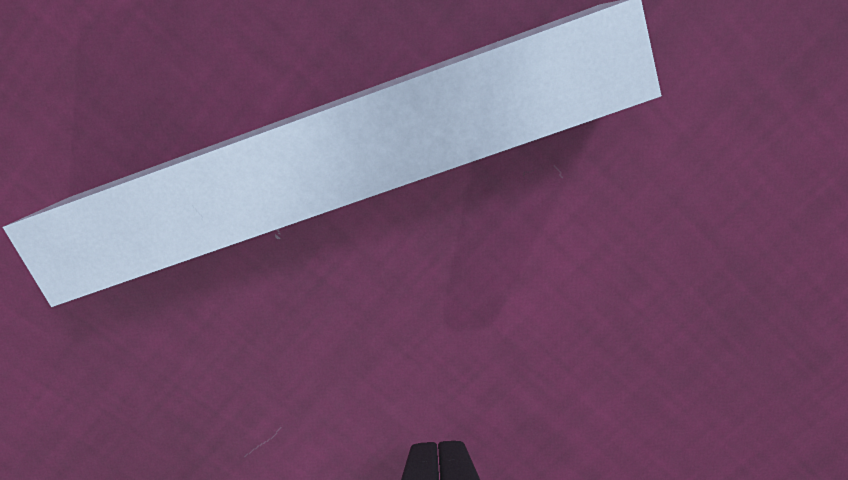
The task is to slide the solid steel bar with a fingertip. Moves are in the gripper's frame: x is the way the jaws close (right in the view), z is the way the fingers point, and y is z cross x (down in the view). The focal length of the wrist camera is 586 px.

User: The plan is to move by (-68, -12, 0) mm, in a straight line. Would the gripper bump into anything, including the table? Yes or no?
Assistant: No

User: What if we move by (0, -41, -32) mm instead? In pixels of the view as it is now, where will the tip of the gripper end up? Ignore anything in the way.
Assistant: (432, 364)

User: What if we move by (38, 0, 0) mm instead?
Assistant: (606, 441)

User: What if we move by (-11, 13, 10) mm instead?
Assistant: (396, 471)

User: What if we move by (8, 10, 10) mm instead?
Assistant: (471, 456)
